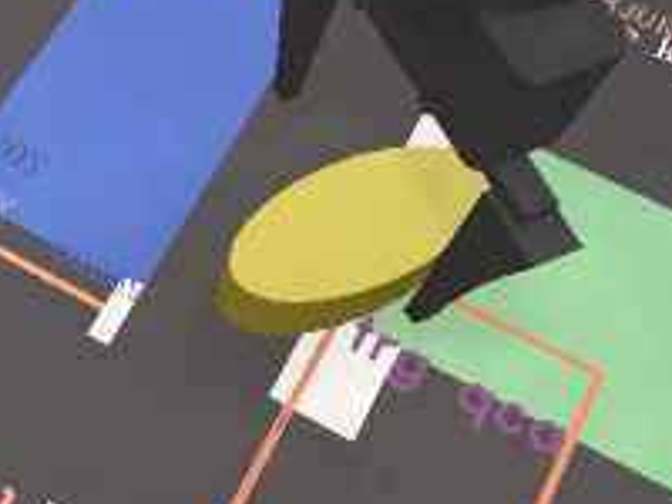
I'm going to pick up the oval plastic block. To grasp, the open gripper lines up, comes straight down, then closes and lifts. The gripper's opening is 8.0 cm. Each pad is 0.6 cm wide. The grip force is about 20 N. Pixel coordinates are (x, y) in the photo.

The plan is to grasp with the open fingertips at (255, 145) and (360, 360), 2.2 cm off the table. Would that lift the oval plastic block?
Yes.
